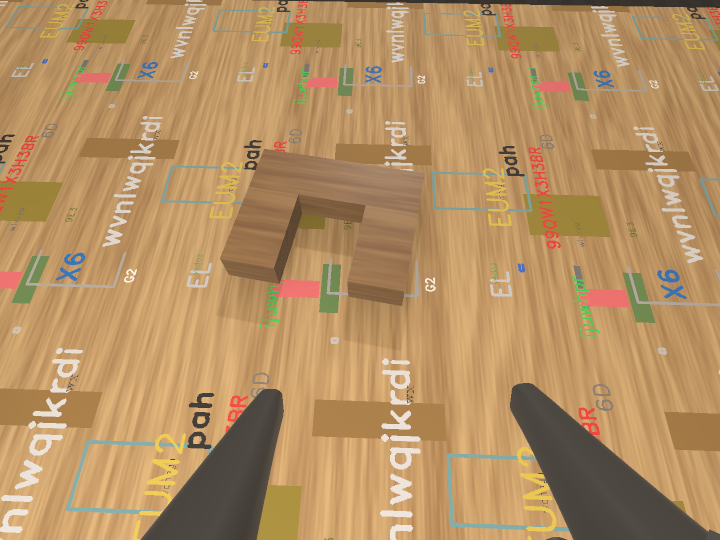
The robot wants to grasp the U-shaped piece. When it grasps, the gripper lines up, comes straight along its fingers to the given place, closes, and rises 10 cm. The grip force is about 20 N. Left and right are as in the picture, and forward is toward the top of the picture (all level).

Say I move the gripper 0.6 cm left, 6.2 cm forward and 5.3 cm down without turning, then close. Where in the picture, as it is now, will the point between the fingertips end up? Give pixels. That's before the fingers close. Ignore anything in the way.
(369, 284)

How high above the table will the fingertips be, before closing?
2.3 cm

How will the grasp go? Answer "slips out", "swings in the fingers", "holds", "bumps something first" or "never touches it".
never touches it
